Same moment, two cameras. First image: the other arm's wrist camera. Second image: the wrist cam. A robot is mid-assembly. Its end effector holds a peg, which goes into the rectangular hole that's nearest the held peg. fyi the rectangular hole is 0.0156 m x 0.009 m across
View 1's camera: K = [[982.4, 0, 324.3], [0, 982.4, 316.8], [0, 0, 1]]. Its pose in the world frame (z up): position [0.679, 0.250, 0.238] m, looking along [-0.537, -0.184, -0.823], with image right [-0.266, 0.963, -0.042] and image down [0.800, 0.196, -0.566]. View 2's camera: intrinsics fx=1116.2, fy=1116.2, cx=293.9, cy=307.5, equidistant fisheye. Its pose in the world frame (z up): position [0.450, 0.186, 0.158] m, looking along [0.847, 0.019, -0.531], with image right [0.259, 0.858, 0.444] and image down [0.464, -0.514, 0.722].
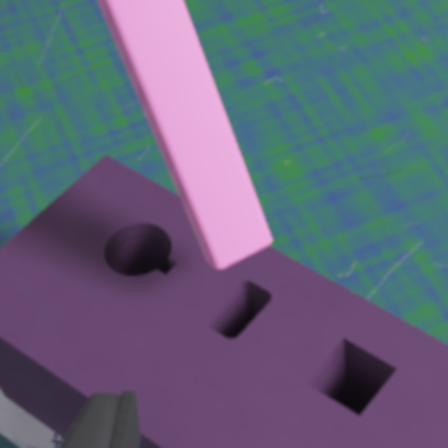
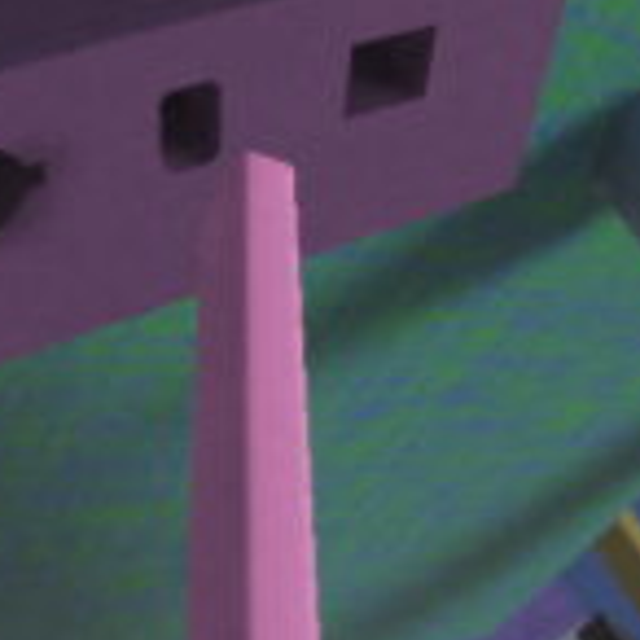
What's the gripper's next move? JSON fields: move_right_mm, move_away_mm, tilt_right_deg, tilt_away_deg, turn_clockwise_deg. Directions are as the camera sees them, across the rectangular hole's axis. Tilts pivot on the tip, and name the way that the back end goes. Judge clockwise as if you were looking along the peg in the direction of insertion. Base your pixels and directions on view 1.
{"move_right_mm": -2.6, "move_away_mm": -2.0, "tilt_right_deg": 10, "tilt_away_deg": -25, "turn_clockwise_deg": -23}

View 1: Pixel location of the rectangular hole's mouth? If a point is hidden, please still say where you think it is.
(239, 309)

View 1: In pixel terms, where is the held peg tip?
(240, 253)

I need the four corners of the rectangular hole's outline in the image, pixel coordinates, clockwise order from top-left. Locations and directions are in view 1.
(245, 277), (275, 295), (233, 342), (202, 323)

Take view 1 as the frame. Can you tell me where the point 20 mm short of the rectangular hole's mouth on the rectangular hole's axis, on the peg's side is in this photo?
(228, 255)

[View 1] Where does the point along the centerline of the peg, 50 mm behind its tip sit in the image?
(152, 32)

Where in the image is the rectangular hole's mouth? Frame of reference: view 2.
(190, 128)

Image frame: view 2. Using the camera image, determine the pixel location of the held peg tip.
(246, 196)

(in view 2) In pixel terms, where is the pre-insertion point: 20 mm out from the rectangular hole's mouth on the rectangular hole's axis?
(252, 228)

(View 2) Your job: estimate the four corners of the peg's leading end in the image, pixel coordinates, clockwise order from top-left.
(243, 151), (286, 166), (248, 237), (207, 224)

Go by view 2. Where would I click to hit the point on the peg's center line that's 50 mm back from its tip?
(247, 528)

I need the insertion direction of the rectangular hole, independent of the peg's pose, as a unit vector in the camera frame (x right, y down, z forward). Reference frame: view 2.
[-0.44, -0.72, 0.53]

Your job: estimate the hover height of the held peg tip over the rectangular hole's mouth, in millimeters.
17.4 mm

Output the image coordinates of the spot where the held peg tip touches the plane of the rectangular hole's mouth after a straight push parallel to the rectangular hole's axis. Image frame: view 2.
(192, 110)

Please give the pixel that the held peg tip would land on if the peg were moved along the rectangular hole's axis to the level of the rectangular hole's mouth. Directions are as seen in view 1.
(249, 300)
